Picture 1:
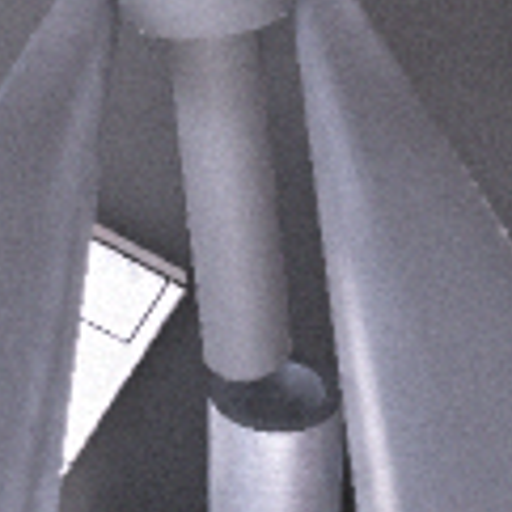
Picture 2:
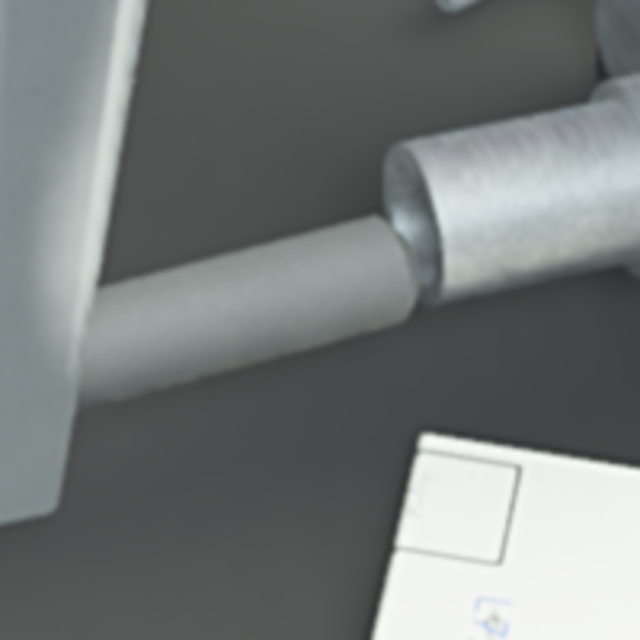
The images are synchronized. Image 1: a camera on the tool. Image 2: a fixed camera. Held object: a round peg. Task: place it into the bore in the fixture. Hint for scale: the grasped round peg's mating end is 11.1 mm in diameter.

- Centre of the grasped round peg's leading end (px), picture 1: [249, 362]
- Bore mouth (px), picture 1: [276, 389]
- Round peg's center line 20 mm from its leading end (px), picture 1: [233, 220]
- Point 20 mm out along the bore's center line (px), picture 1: [277, 243]
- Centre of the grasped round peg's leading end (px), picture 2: [401, 265]
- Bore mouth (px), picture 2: [413, 225]
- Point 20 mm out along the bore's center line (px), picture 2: [228, 264]
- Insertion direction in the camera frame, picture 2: [0.91, -0.23, 0.33]
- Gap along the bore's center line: 2.5 mm
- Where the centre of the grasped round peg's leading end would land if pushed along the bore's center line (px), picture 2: [424, 260]
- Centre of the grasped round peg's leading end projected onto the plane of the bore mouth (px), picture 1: [248, 380]

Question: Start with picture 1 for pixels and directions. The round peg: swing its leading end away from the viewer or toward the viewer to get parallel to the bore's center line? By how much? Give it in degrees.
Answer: 2.2° toward

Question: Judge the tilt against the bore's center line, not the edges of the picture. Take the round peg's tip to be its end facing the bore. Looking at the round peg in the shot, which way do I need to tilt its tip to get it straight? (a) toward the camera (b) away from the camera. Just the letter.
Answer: a

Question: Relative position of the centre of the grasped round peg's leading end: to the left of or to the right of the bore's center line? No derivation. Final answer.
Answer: Left

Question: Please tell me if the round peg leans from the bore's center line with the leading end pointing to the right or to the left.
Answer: Right

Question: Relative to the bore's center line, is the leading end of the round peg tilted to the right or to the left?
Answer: Right

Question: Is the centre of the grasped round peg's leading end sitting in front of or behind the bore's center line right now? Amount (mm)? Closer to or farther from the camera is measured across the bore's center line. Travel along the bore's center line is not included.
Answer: 1.8 mm behind

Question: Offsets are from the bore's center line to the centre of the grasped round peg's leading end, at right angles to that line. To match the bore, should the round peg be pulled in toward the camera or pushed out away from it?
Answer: Pulled in

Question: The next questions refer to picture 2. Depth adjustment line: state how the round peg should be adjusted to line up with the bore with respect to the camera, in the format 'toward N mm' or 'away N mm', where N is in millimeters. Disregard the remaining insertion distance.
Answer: away 1.0 mm

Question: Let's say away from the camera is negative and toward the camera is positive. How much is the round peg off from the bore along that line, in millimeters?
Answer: +1.0 mm
